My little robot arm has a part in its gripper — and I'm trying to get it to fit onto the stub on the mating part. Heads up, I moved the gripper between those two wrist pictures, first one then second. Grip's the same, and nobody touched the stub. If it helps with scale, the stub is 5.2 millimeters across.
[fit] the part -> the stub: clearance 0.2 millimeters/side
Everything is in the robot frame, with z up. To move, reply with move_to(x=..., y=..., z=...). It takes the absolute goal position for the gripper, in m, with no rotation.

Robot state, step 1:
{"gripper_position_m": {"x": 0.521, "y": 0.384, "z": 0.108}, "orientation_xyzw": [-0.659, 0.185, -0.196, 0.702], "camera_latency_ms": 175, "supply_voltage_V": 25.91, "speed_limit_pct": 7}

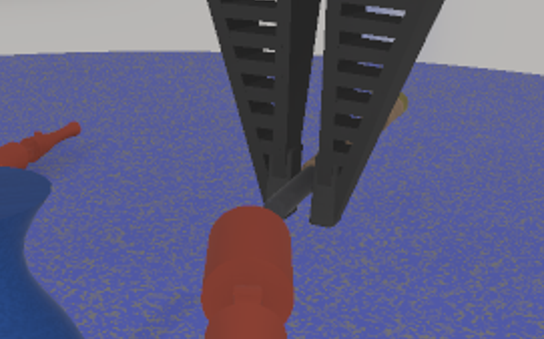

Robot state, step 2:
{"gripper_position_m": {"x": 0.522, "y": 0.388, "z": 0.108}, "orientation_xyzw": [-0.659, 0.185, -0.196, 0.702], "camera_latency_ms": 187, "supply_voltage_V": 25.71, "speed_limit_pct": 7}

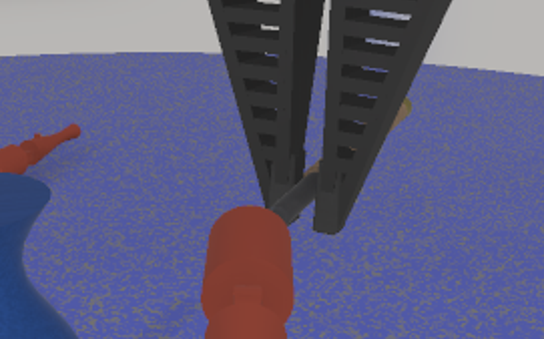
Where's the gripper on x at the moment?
0.522
